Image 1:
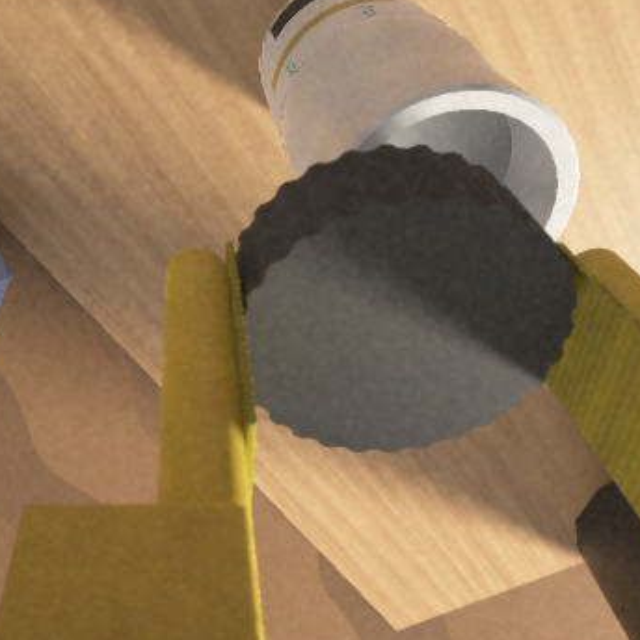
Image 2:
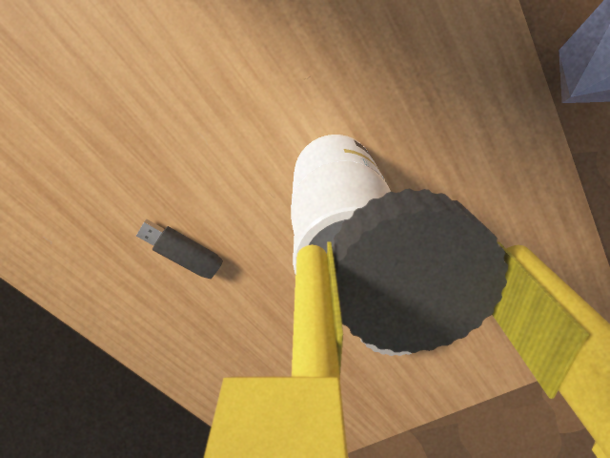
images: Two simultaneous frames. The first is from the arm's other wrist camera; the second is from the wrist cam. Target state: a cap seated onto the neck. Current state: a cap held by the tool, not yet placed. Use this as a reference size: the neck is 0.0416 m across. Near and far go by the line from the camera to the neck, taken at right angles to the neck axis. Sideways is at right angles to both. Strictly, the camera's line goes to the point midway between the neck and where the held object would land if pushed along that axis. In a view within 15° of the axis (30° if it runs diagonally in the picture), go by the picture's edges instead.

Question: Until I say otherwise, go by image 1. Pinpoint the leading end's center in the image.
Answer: (375,277)
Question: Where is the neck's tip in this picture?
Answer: (451,206)
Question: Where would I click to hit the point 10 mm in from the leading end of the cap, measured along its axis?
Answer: (393,318)
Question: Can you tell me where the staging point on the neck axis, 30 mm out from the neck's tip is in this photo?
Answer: (536,317)
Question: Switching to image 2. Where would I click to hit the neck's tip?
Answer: (353,262)
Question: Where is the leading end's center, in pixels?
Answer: (404,260)
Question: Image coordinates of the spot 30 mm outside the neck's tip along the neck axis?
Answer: (367,326)
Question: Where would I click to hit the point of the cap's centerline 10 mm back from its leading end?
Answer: (413,278)
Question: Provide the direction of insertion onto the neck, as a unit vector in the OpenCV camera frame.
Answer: [0.00, -0.48, 0.88]
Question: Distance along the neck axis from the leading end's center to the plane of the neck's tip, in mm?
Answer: 9.8 mm
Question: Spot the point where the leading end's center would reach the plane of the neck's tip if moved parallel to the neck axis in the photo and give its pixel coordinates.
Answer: (396,243)
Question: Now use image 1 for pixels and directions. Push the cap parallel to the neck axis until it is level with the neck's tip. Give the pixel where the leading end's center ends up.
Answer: (360,245)
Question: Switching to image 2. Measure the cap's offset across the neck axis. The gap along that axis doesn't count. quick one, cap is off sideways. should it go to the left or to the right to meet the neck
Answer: to the left
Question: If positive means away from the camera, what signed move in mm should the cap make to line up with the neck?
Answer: +2.1 mm
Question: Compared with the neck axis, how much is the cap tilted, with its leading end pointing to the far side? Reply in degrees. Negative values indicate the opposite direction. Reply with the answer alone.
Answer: +2.7
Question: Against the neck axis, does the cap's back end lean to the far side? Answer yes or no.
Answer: No
